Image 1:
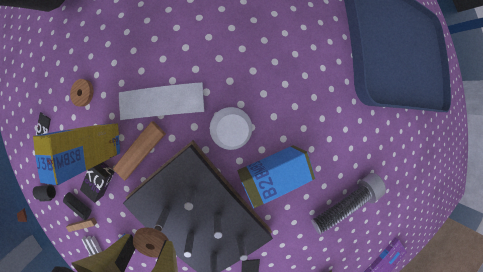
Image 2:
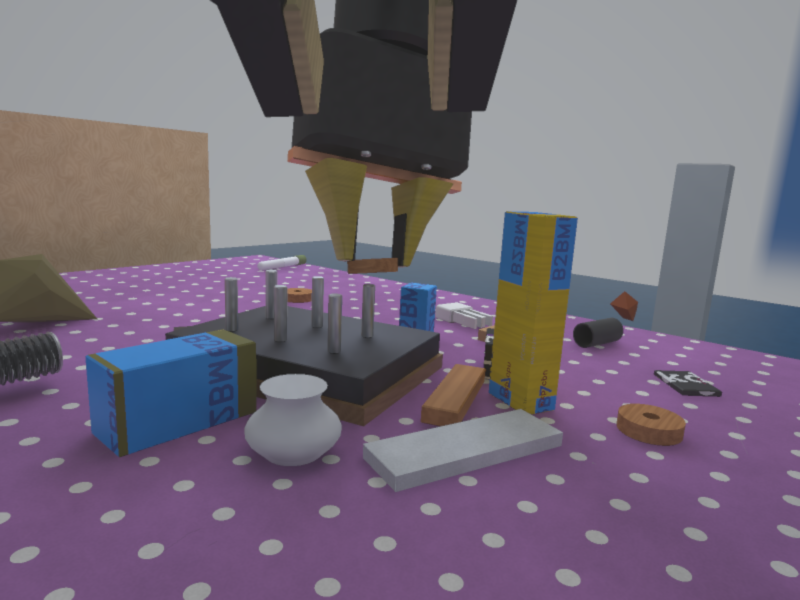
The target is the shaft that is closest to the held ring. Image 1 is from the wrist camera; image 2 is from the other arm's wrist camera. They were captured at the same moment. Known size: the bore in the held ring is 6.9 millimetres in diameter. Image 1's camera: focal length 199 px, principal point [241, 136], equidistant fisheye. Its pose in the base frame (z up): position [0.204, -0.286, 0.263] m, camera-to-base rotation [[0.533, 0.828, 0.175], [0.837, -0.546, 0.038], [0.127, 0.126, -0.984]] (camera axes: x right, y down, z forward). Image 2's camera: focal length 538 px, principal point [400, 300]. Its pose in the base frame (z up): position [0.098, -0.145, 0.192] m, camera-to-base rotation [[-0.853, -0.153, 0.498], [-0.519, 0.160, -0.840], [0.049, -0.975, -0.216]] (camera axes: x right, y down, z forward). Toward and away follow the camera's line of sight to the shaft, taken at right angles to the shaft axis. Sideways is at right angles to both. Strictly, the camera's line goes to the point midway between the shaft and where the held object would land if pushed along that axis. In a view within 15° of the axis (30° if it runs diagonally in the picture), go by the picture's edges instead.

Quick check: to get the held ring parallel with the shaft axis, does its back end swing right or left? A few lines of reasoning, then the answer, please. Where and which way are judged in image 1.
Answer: Leading end at [152, 239]
10 mm back along its center line: [149, 249]
If it were straight, that would be at [148, 247]
The difference has a component of 1.5 px right
At about 1.44 px/mm, that's 1.5 / 1.44 = 1.0 mm
Its back end leans asin(1.0 / 10) = 6° that way, so its leading end points left
Answer: left
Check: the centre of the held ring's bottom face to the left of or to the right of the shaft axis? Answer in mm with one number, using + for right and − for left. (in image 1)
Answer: -0.9
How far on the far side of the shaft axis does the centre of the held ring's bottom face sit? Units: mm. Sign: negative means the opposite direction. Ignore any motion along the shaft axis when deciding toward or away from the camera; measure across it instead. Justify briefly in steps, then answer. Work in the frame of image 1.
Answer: Image 1: leading end at [152, 239], shaft at [158, 228]
Image 2: leading end at [372, 272], shaft at [369, 284]
Let g be the gap along the axis, d the offset away from image 1's camera, and s the offset to the right in image 1
s ≈ -0.9 mm
In image 1 it looks 9.9 mm out along the axis: 0.61 g + 0.79 d = 9.9
In image 2 it looks 6.3 mm out along the axis: 0.98 g + 0.19 d + 0.02 s = 6.3
Solving: g = 4.7 mm, d = 8.9 mm
Answer: 8.9
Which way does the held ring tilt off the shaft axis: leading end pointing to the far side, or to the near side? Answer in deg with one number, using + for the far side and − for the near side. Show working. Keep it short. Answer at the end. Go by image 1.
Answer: If it were straight, the held ring would be seen about 41° from end-on
It's seen about 51° from end-on
Its back end leans 51 - 41 = 10° to the far side, so its leading end points to the near side
Answer: -10
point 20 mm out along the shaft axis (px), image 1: [151, 244]
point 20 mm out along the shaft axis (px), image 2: [370, 245]
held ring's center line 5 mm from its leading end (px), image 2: [372, 263]
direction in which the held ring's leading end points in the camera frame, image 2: [0.05, 1.00, 0.05]
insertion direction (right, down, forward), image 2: [-0.05, 0.98, 0.22]
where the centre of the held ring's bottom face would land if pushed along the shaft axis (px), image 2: [372, 281]
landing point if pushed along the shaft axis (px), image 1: [153, 236]
